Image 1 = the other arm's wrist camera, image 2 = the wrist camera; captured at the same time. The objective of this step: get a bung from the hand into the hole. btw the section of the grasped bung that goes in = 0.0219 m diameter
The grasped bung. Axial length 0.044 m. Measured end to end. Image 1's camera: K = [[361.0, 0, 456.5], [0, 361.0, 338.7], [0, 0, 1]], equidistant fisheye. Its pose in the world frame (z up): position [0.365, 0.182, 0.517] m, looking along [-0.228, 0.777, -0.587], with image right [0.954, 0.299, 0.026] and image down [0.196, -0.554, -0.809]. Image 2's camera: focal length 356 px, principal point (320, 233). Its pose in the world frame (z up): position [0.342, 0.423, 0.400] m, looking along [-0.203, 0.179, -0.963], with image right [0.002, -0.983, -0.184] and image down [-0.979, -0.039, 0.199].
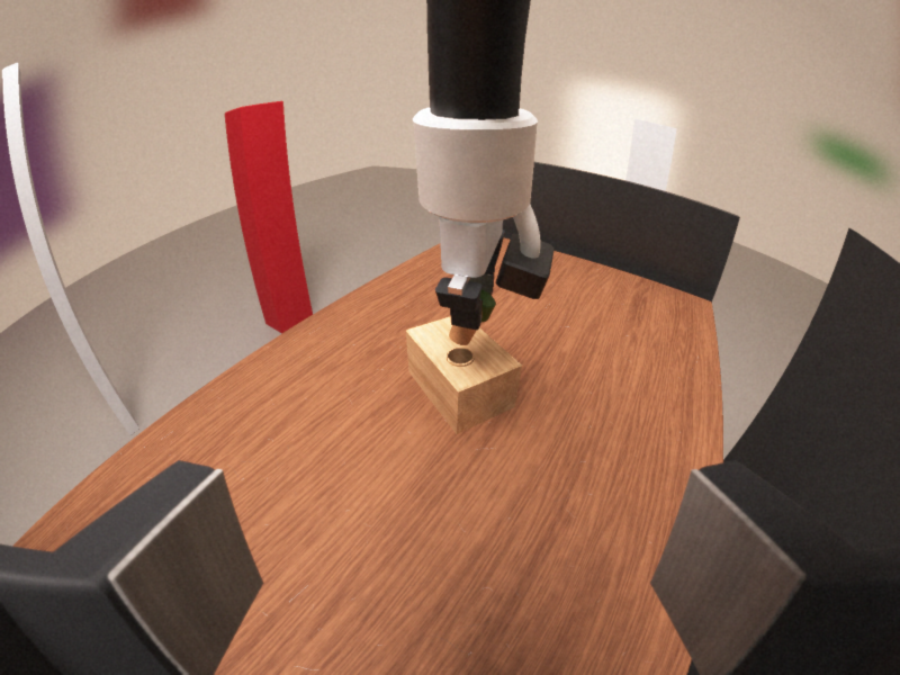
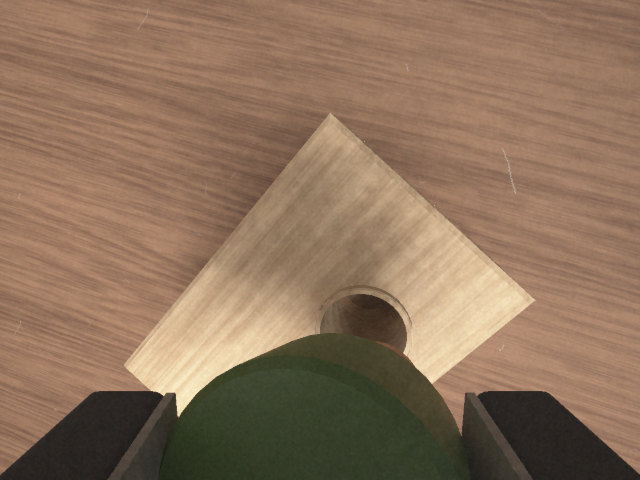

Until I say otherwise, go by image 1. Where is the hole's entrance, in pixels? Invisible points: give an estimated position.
(460, 355)
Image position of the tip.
(459, 338)
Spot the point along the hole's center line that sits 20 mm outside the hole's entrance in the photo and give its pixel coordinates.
(460, 337)
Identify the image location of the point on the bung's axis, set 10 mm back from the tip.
(463, 329)
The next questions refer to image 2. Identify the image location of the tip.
(374, 389)
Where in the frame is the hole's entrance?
(362, 334)
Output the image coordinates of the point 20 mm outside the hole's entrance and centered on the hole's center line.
(355, 380)
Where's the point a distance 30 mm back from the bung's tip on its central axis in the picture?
(335, 462)
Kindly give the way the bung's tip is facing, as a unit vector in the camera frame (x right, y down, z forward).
[0.30, 0.12, 0.95]
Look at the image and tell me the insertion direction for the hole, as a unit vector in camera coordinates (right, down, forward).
[0.18, -0.20, 0.96]
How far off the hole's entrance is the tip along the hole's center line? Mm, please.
21.8 mm
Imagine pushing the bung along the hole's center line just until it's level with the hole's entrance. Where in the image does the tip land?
(377, 337)
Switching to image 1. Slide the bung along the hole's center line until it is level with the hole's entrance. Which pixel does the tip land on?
(458, 358)
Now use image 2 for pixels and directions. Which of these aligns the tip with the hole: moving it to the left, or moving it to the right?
Left
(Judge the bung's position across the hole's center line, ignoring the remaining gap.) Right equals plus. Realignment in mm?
-4.0 mm
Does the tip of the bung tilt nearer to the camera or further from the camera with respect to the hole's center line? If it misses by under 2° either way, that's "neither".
Further
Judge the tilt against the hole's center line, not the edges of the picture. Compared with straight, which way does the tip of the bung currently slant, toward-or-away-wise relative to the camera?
Away from the camera
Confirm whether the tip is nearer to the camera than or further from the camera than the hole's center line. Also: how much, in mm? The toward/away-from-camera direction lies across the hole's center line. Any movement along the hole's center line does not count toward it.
Further, 0.1 mm
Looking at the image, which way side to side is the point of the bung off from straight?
Right
